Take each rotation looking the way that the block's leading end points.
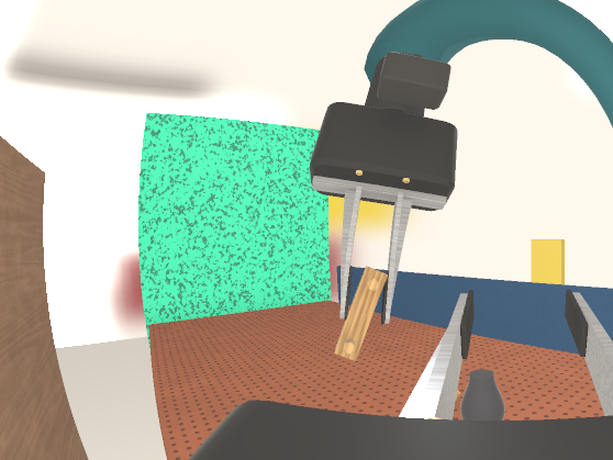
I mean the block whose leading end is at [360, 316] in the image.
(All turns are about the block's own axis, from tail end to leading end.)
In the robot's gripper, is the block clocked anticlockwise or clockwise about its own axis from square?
anticlockwise

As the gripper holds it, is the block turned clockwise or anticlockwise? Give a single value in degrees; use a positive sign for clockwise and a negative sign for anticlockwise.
-15
